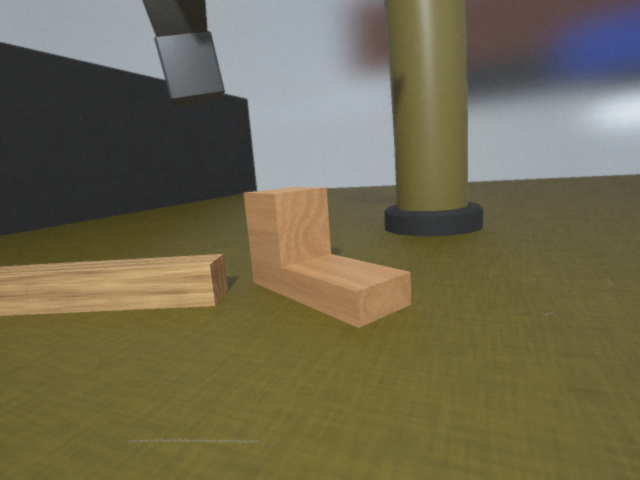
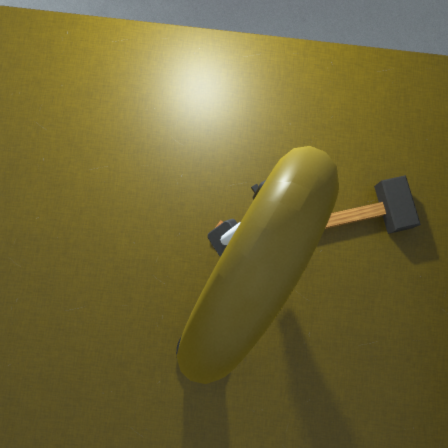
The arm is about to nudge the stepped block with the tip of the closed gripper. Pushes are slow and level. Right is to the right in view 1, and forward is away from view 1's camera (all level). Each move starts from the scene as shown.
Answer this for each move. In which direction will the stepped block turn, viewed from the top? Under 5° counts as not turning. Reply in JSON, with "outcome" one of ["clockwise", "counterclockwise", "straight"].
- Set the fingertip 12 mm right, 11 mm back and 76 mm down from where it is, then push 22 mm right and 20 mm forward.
{"outcome": "straight"}
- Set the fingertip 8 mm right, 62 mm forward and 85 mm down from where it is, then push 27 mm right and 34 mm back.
{"outcome": "straight"}
